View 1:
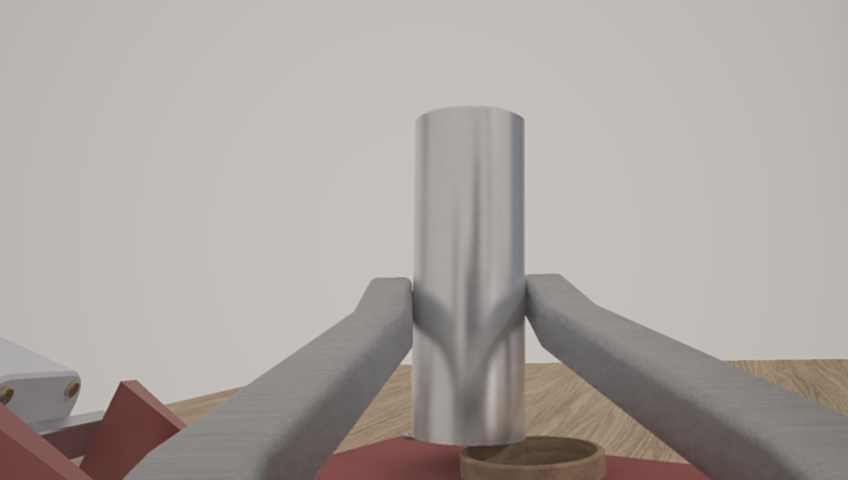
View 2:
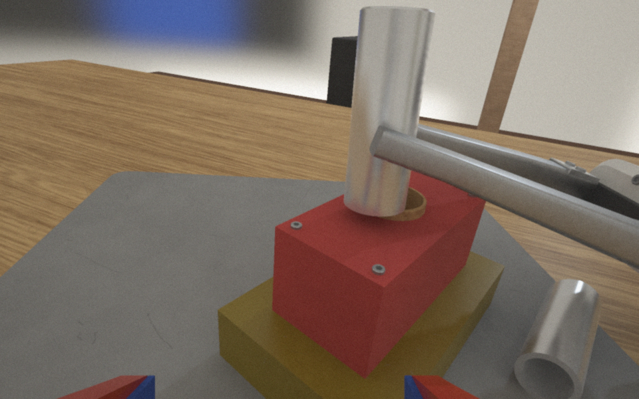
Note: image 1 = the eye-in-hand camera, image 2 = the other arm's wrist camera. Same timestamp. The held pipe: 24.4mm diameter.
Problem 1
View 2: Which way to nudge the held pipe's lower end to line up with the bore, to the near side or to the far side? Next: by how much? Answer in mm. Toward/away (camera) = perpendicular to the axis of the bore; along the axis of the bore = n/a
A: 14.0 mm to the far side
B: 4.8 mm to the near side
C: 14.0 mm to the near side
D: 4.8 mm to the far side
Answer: A

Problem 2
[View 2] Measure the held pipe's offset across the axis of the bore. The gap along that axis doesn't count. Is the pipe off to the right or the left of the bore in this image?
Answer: The left

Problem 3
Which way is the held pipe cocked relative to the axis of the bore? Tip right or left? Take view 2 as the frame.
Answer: right

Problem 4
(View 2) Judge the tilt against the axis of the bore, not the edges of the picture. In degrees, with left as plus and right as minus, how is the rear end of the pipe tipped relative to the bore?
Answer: +2.6°

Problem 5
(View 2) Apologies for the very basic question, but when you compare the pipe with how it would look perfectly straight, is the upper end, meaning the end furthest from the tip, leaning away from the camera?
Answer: Yes

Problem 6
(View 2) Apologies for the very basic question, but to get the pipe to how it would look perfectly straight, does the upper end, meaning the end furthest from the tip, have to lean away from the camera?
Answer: No
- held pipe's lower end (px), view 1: [468, 435]
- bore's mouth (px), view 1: [531, 449]
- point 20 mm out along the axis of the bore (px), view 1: [524, 349]
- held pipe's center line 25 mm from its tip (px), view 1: [468, 317]
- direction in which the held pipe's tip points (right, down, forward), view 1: [-0.01, 1.00, -0.09]
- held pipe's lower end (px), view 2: [374, 203]
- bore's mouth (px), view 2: [393, 195]
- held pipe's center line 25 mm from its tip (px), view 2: [381, 141]
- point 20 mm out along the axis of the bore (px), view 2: [401, 151]
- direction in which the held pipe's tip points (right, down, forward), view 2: [-0.05, 0.92, 0.39]
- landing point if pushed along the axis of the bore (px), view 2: [373, 206]
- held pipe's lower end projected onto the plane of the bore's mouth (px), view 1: [468, 442]

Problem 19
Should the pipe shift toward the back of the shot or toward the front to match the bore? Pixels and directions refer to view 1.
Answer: Toward the front

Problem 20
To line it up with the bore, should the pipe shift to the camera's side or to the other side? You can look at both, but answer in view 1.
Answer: the camera's side

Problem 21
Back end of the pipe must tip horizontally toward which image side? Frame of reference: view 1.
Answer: Left

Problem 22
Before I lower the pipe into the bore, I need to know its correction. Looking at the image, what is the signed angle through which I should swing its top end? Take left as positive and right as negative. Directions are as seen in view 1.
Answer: 3.6°
